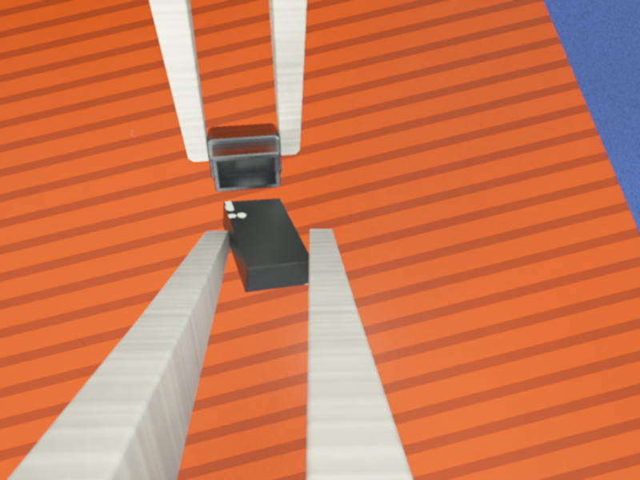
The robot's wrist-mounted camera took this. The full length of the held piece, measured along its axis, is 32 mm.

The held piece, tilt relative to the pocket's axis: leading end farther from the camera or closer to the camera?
closer
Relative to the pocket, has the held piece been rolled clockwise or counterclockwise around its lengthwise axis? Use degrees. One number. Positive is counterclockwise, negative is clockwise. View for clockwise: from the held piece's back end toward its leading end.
-7
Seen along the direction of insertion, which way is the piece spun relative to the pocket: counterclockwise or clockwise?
It's spun clockwise.
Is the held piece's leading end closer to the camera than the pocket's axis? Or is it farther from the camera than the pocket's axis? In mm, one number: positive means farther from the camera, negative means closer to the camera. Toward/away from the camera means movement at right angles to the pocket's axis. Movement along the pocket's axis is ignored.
7.9
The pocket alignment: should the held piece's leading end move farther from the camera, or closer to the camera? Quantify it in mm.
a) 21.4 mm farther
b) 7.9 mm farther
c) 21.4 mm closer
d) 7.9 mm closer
d
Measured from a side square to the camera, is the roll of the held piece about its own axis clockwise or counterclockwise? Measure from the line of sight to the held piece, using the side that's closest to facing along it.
clockwise
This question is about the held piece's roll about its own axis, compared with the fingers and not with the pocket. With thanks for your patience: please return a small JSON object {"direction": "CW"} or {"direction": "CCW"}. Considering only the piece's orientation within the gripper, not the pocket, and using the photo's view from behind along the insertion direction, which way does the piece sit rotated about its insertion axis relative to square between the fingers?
{"direction": "CW"}
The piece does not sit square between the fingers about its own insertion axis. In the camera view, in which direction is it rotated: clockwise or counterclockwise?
Clockwise
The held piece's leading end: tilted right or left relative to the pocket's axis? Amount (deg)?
left, 10 degrees
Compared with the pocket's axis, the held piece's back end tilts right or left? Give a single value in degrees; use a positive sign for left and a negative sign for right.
-10
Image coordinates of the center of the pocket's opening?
(247, 172)
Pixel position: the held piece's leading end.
(251, 210)
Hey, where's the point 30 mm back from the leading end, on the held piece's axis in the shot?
(277, 271)
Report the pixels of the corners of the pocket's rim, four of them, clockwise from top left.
(216, 161), (274, 157), (276, 183), (219, 188)
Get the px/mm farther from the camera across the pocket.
2.8
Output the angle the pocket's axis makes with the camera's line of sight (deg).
25 degrees
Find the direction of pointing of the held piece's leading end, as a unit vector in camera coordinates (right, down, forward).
[-0.34, -0.59, 0.73]
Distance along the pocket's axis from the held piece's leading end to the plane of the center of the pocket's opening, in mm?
11.2 mm
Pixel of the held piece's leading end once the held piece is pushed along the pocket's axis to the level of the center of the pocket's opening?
(249, 194)
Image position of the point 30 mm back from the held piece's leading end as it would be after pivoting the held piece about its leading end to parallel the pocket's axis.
(257, 266)
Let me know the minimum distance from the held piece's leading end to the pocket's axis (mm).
7.9 mm
